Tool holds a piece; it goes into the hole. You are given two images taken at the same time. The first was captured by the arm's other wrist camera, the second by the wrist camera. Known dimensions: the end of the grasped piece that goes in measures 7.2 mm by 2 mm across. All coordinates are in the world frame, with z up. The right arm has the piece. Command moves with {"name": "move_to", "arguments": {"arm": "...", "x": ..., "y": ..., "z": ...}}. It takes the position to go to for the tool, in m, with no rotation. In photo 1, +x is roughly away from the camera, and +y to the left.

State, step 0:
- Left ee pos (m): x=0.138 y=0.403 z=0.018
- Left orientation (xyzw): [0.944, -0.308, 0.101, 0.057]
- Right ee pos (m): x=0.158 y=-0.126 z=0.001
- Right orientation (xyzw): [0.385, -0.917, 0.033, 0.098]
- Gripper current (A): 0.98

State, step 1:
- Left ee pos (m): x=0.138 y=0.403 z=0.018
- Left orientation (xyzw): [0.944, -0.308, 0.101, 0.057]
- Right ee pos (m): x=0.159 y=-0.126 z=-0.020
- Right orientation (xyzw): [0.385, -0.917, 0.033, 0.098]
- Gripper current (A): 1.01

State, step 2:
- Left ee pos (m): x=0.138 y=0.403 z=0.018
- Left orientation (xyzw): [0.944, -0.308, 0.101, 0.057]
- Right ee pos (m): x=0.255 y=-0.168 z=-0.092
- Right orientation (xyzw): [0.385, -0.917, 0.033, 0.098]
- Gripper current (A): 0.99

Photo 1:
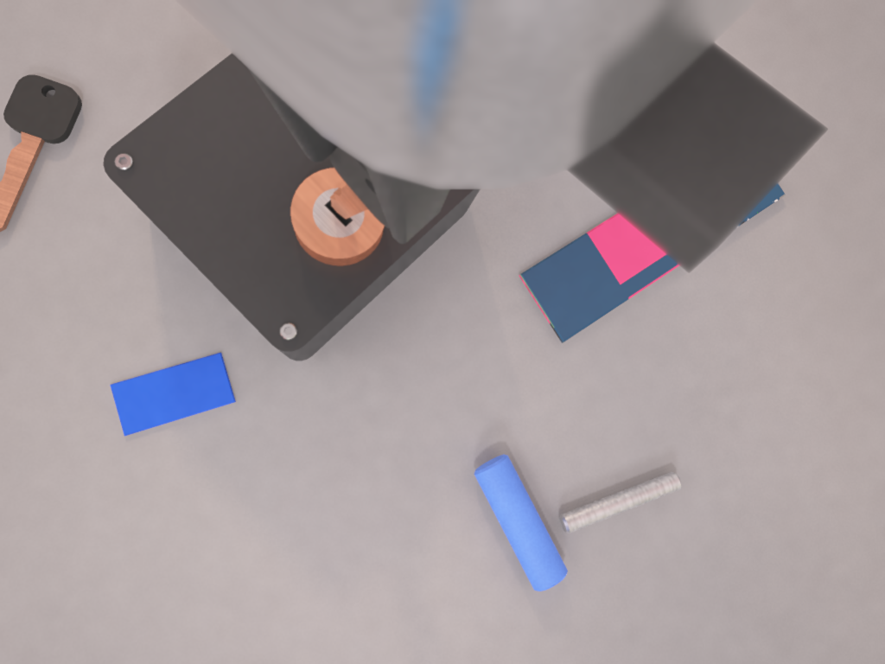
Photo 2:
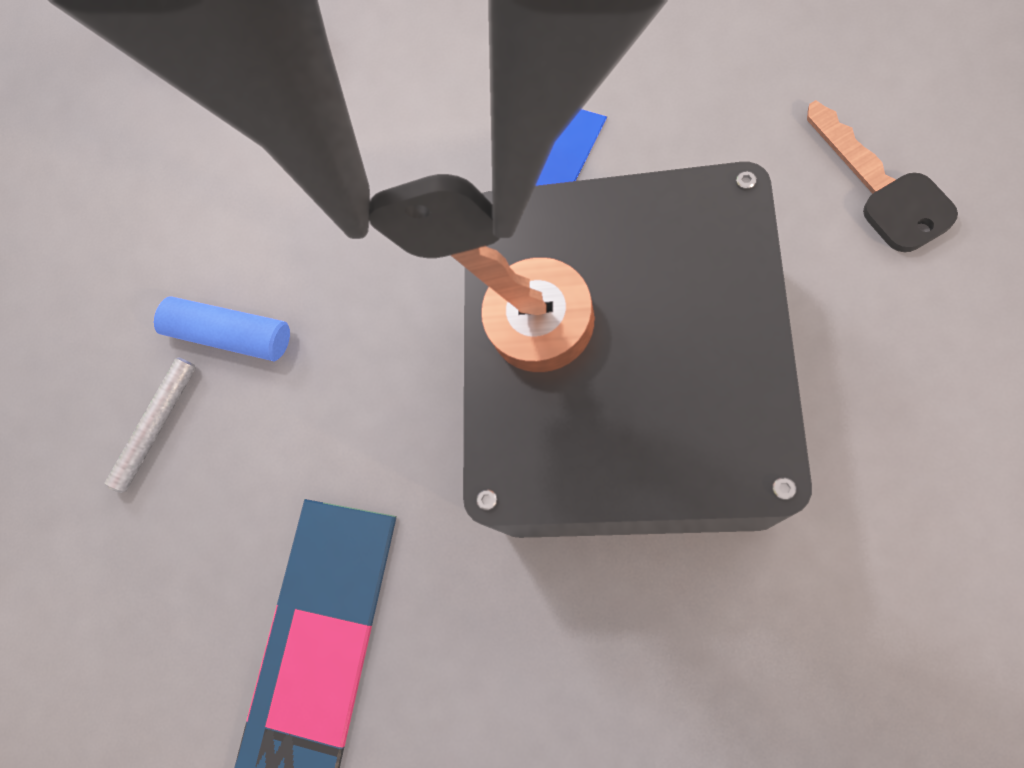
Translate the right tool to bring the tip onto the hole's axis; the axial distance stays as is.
{"name": "move_to", "arguments": {"arm": "right", "x": 0.254, "y": -0.168, "z": -0.092}}
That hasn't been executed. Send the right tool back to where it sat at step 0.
{"name": "move_to", "arguments": {"arm": "right", "x": 0.158, "y": -0.126, "z": 0.001}}
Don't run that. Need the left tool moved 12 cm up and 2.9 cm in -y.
{"name": "move_to", "arguments": {"arm": "left", "x": 0.138, "y": 0.374, "z": 0.138}}
